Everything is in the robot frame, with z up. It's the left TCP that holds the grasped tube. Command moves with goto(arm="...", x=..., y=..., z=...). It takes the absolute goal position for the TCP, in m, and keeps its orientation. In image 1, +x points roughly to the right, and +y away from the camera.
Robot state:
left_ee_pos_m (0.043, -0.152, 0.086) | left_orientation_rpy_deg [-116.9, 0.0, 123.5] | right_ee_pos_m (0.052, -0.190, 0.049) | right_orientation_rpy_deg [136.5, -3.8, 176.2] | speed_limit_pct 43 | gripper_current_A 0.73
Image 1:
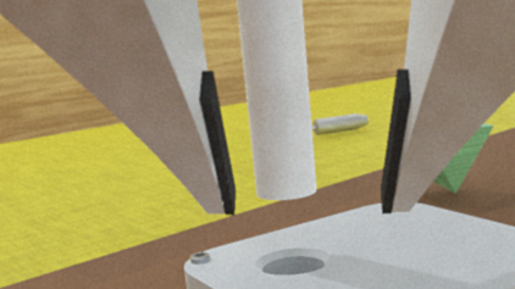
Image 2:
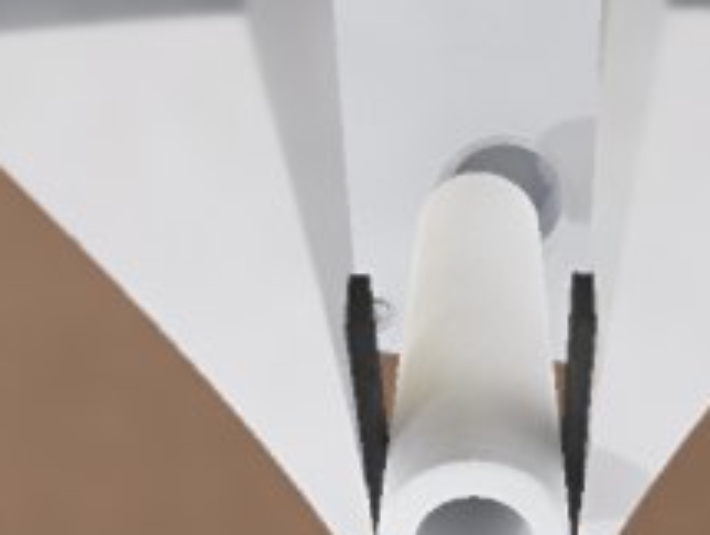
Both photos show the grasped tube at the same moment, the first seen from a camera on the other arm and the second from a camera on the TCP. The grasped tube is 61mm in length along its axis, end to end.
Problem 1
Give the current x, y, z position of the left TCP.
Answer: (0.043, -0.152, 0.086)

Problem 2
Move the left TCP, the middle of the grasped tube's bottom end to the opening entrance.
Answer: goto(arm="left", x=0.043, y=-0.155, z=0.072)
